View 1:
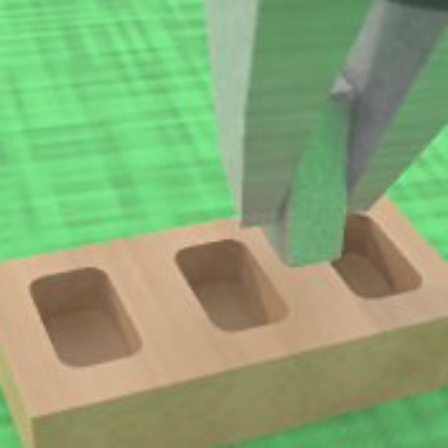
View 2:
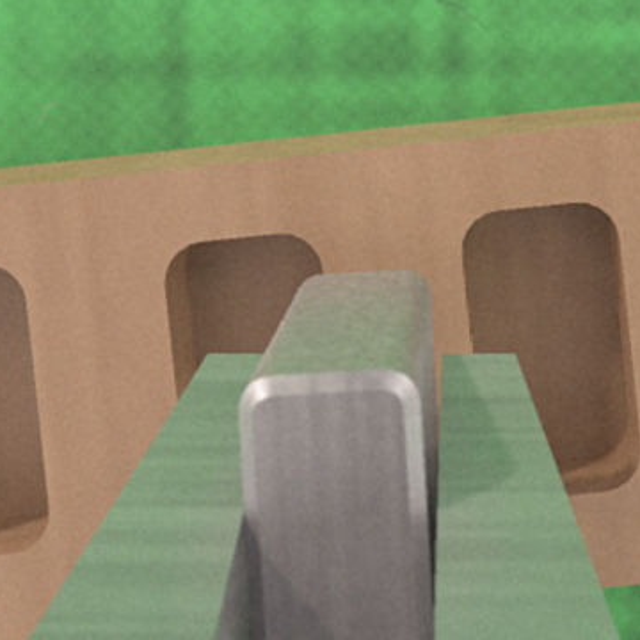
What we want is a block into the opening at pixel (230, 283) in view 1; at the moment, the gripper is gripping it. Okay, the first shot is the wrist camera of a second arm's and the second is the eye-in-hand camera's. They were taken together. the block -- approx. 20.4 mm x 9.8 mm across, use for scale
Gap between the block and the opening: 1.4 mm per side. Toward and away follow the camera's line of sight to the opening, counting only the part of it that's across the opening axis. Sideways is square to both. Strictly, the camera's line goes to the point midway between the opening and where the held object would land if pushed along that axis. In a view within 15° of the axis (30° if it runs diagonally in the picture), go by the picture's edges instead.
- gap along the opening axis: 8.3 mm
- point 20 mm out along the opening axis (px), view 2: [209, 469]
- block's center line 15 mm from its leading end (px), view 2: [355, 479]
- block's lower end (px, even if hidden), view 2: [371, 407]
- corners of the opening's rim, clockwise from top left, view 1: [168, 250], [240, 236], [296, 318], [219, 336]
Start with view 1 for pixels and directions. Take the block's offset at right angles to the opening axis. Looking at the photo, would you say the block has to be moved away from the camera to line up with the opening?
No
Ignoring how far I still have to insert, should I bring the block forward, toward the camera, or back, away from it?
I should bring it forward.
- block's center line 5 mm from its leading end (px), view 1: [292, 203]
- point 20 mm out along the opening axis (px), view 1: [232, 174]
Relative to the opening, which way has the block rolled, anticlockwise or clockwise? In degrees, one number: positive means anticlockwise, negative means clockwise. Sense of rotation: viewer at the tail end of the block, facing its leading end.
-3
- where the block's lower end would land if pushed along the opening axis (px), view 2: [378, 375]
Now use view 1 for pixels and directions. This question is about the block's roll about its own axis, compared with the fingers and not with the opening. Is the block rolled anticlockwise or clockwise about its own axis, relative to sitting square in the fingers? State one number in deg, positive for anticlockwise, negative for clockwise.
3
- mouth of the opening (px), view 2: [255, 382]
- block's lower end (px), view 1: [290, 230]
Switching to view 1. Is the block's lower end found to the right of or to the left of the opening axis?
right
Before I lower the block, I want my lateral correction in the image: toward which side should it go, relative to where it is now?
The left.
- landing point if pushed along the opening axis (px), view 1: [287, 272]
